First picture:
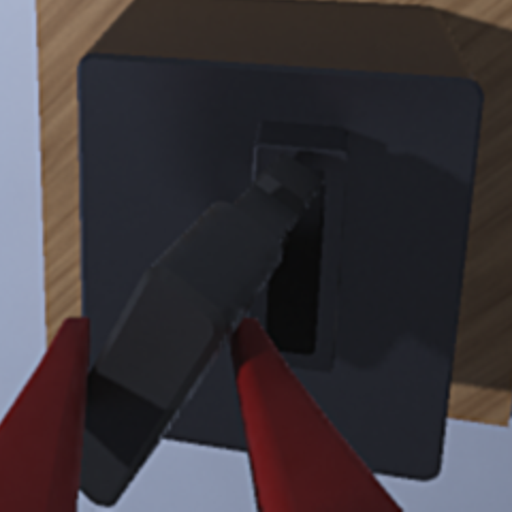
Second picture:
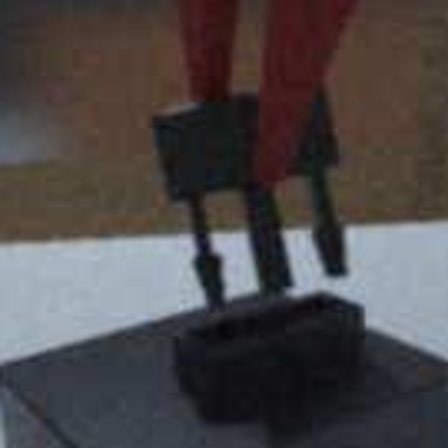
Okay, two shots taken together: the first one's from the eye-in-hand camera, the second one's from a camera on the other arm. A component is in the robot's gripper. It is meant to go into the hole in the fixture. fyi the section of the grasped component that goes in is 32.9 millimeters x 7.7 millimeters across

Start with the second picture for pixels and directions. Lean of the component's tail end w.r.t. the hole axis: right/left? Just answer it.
left
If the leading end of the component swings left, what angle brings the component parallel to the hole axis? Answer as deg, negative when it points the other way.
11
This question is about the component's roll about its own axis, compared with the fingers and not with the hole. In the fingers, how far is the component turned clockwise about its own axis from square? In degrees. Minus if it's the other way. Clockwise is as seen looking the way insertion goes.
25
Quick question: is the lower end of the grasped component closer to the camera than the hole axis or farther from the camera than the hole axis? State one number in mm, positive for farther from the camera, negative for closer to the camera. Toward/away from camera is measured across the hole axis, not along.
7.9
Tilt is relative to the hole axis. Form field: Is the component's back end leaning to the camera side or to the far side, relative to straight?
The back end leans 14° to the far side.
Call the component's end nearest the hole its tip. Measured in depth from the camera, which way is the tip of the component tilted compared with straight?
Toward the camera
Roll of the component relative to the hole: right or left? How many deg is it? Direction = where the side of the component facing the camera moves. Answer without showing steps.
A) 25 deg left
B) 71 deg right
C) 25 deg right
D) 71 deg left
A
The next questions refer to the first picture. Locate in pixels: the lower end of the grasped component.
(260,235)
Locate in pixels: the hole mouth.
(294,262)
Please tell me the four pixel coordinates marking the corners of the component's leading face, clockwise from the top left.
(282,151), (326,181), (240,314), (202,283)
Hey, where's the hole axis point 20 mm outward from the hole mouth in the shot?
(290,341)
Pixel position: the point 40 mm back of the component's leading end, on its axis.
(130,393)
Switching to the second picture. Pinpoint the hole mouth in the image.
(271,319)
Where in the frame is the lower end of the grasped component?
(277,291)
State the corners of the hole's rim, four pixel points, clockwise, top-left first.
(191,333), (320,295), (346,305), (214,346)
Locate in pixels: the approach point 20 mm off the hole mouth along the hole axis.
(268,224)
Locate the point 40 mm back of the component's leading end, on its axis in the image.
(235,104)
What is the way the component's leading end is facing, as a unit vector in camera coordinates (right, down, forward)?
[0.22, 0.97, 0.11]
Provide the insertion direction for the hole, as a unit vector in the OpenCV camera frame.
[0.05, 0.93, 0.36]
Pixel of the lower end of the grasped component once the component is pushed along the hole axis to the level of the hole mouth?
(277,305)
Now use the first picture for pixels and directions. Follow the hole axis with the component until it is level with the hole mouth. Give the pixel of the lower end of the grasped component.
(261,225)
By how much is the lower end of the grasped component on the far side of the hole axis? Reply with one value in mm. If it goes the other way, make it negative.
-5.7
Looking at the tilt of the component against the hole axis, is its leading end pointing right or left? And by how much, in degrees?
right, 18 deg
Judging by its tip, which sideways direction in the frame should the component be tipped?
Left
